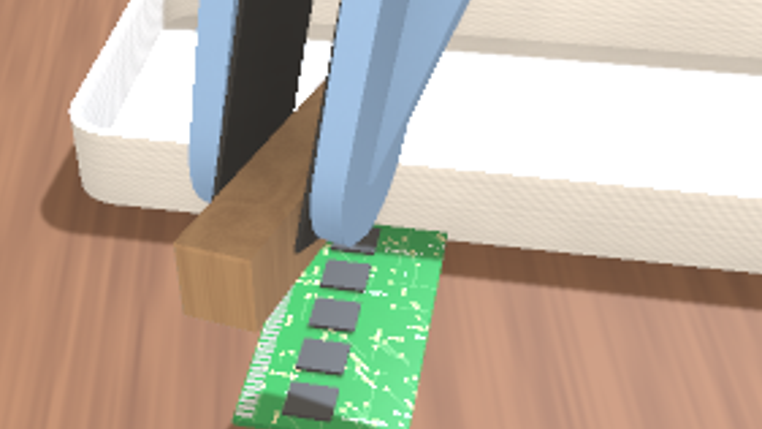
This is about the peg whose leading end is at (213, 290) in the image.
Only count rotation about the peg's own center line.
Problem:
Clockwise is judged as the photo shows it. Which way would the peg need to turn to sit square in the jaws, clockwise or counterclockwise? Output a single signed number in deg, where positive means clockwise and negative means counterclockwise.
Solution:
6
